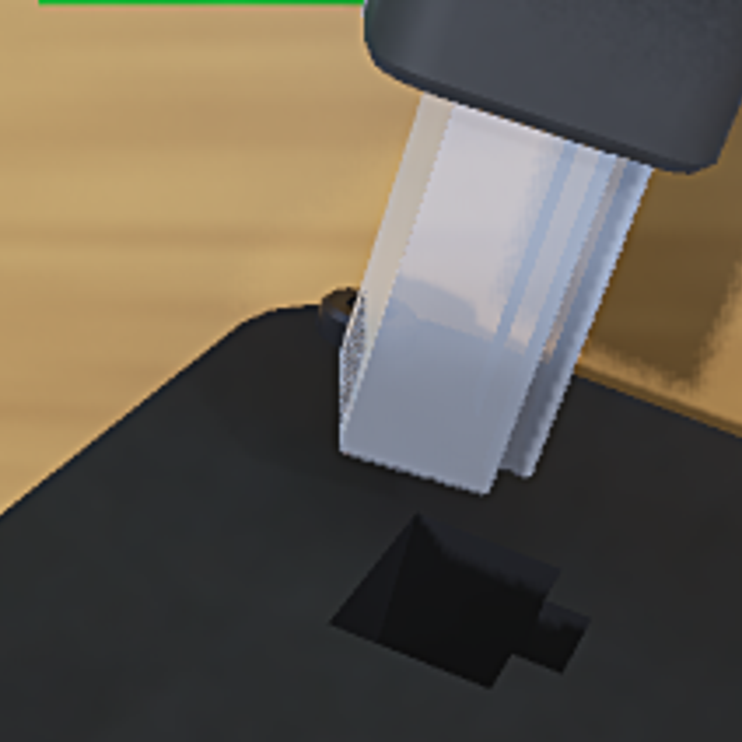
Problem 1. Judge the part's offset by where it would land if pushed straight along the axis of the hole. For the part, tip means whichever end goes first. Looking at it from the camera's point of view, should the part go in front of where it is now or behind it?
front
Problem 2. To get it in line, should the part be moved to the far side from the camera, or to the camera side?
To the camera side, 8 mm.
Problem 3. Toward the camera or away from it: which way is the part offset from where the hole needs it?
Away
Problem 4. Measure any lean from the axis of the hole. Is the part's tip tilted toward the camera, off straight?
Yes.
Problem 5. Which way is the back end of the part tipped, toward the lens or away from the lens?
Away from the lens
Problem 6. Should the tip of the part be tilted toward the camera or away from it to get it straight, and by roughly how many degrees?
Away from the camera, 4°
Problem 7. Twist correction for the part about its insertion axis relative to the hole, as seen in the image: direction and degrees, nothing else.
clockwise 19°
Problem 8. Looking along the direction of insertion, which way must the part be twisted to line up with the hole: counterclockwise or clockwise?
clockwise
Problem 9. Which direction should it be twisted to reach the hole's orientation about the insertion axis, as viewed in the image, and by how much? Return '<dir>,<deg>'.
clockwise,19
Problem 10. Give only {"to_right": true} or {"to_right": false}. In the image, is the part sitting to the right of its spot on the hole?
{"to_right": false}
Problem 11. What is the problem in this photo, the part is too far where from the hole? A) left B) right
A
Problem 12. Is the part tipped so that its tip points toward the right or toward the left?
Its tip points toward the left.
